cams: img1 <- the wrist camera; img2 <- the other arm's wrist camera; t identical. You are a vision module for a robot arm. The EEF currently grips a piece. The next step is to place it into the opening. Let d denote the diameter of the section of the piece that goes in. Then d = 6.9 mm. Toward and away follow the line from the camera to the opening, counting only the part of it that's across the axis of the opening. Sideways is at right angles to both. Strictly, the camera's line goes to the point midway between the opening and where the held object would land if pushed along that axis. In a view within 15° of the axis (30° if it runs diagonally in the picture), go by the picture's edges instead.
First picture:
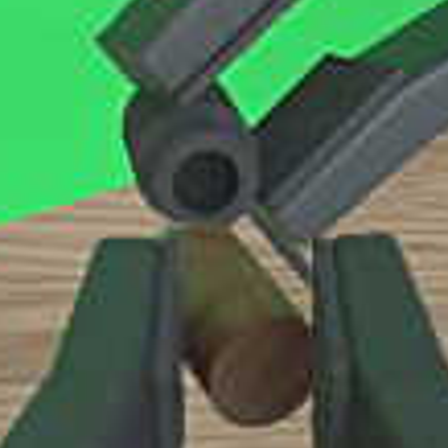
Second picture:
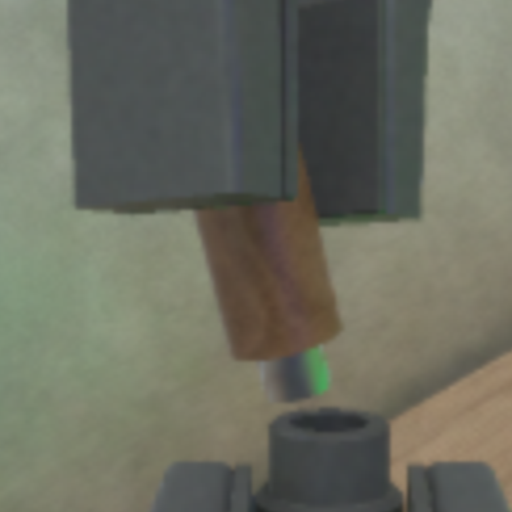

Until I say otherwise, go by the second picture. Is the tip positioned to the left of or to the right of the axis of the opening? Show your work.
Tip at (298, 391), opening at (329, 421)
Gap along the axis ≈ 1.4 mm
Pushed straight in, it lands at (298, 404)
Its miss has a component of 30.5 px left
Scale that way ≈ 9.92 px/mm
Offset = 30.5 / 9.92 = 3.1 mm
=> Left
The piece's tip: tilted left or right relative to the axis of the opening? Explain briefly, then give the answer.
Tip at (298, 391)
10 mm back along its center line: (276, 299)
If it were straight, that would be at (298, 295)
The difference has a component of 22.5 px left
At about 9.77 px/mm, that's 22.5 / 9.77 = 2.3 mm
Its tail end leans asin(2.3 / 10) = 13° that way, so its tip points right
=> Right
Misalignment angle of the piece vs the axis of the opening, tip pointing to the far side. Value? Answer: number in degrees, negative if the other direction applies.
5
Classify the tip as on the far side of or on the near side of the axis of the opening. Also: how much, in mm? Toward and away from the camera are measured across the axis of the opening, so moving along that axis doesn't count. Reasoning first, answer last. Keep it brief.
The second picture: tip at (298, 391), opening at (329, 421)
The first picture: tip at (176, 248), opening at (206, 183)
Let g be the gap along the axis, d the offset away from the second picture's camera, and s the offset to the right in the second picture
s ≈ -3.1 mm
In the second picture it looks 3.1 mm out along the axis: 0.97 g + 0.25 d = 3.1
In the first picture it looks -6.2 mm across the axis (right is positive): -0.97 d - 0.26 s = -6.2
Solving: g = 1.3 mm, d = 7.2 mm
=> Far side, 7.2 mm
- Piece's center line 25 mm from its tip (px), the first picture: (264, 368)
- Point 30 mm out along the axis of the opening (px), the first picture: (256, 288)
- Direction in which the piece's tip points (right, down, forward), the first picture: [-0.40, -0.27, 0.88]
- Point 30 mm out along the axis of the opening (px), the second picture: (329, 116)
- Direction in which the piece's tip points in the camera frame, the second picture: [0.23, 0.96, 0.17]
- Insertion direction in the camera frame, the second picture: [0.00, 1.00, 0.09]
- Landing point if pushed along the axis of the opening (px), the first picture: (175, 244)
